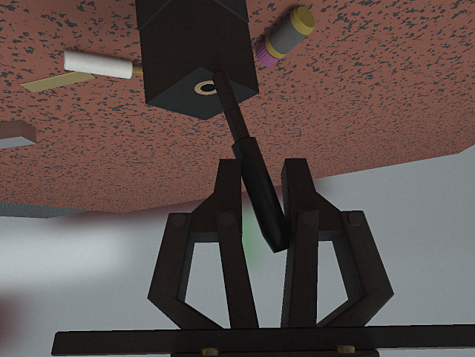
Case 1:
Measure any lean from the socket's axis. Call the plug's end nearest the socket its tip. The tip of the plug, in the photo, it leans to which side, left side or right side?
left
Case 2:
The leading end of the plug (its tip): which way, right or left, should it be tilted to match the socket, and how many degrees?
Right, 11°
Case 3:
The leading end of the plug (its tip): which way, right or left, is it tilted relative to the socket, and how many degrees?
Left, 11°
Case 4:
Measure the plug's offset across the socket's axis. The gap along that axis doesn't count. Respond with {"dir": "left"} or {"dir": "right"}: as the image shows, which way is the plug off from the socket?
{"dir": "right"}
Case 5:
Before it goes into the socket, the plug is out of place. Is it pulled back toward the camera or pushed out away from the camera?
Pulled back
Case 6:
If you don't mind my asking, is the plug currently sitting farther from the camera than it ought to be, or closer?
closer
